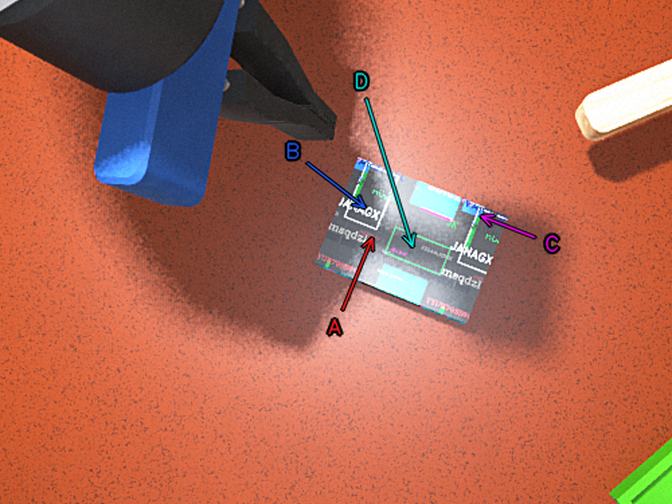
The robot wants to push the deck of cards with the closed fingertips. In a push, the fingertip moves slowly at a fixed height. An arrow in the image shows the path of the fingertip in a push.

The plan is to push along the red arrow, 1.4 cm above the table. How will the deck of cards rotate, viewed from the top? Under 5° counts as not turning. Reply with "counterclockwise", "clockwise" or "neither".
clockwise
